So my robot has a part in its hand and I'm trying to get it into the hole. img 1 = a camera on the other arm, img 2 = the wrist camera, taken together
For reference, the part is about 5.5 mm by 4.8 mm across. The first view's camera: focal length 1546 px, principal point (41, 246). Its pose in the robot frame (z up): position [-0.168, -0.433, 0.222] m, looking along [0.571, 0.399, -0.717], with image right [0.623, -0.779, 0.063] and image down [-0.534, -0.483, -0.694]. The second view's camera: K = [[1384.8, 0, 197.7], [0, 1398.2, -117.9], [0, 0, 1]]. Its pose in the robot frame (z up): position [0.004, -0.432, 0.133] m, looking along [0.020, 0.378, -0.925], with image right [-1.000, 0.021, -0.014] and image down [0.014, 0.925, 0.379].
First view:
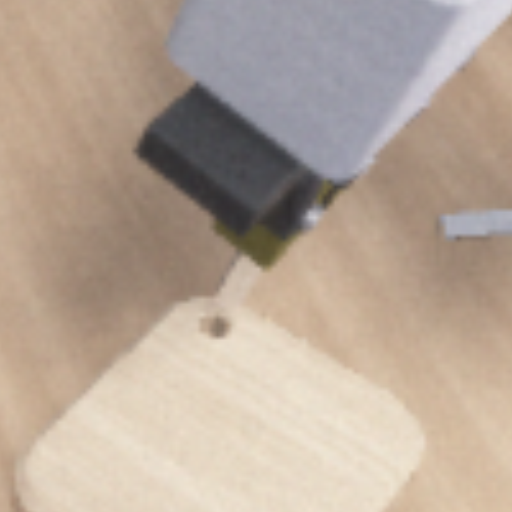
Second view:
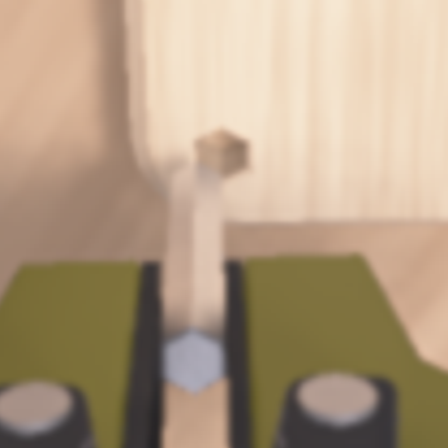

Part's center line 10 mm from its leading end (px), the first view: (244, 268)
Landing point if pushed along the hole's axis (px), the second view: (197, 158)
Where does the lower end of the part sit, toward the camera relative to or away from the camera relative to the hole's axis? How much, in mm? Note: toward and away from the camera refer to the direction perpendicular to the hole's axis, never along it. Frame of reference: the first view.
Away, 2 mm
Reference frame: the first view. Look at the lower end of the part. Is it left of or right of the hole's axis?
Right
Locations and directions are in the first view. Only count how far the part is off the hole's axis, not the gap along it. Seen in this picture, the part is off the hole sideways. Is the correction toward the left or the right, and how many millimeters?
Toward the left, 1 mm
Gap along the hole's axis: 5 mm
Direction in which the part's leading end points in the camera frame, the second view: [0.01, -0.15, 0.99]
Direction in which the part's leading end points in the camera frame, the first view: [-0.24, 0.56, 0.80]
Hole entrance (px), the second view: (221, 158)
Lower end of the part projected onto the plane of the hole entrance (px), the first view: (221, 317)
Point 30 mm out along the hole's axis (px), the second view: (222, 362)
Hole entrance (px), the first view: (214, 324)
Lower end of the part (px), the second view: (197, 186)
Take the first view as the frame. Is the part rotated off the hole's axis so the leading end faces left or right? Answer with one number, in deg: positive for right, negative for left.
-12
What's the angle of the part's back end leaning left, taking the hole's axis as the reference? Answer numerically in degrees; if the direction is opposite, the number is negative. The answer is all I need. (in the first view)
-12
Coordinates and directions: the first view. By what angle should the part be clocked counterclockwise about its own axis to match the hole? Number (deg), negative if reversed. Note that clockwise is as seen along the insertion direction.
-1
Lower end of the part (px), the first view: (225, 298)
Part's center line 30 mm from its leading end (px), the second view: (194, 328)
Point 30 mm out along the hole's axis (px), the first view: (239, 207)
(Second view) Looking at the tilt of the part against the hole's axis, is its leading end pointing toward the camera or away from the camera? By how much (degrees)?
Away, 13 degrees
